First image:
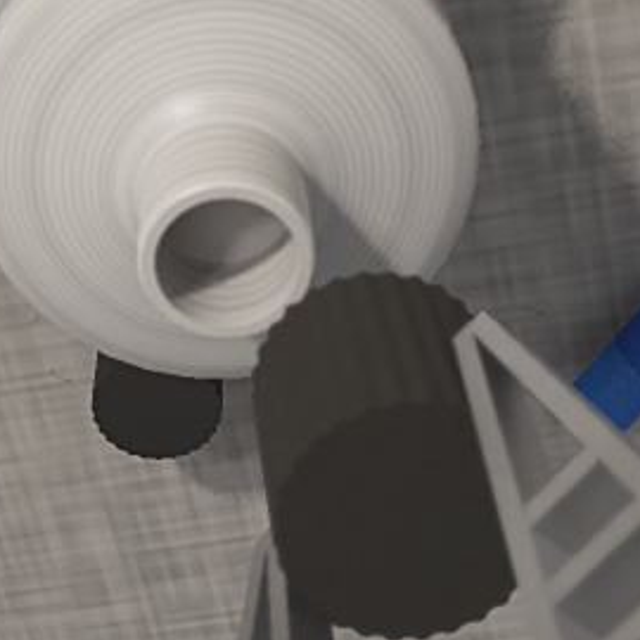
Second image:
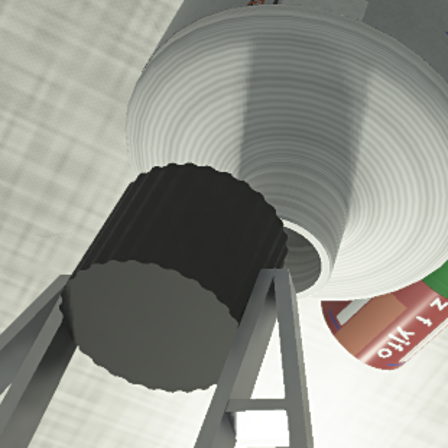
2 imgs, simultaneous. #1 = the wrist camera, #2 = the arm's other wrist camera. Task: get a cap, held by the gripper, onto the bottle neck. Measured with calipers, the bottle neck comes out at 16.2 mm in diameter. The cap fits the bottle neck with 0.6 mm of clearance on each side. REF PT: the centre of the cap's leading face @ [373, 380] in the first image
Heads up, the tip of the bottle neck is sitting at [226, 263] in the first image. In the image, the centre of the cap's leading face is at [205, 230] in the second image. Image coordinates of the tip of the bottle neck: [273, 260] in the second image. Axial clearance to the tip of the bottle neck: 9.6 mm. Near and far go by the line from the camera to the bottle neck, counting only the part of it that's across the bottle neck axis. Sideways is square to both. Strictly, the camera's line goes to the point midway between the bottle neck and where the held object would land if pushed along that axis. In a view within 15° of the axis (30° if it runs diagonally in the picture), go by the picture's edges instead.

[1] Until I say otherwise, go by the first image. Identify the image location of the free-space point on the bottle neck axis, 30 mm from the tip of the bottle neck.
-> [237, 479]
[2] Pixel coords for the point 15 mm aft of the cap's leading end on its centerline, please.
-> [403, 491]
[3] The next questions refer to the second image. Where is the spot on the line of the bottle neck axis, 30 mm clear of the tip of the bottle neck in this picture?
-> [217, 417]
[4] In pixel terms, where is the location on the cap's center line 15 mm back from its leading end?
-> [164, 308]
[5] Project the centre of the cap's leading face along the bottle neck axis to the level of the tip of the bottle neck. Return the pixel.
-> [225, 185]
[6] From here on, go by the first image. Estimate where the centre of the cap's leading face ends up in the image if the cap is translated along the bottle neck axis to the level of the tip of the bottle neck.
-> [361, 318]
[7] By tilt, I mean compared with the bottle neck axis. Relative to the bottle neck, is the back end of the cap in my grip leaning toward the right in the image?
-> Yes
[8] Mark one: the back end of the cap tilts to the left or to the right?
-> right
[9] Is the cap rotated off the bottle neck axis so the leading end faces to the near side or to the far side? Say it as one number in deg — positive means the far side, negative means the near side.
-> 1.5
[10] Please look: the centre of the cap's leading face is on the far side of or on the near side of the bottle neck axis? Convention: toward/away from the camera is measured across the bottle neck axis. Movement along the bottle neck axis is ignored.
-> Far side
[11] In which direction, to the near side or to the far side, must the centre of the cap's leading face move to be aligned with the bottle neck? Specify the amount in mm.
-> Near side, 7 mm
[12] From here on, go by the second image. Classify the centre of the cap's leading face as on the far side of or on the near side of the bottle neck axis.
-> Near side
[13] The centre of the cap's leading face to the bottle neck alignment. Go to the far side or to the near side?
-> Far side
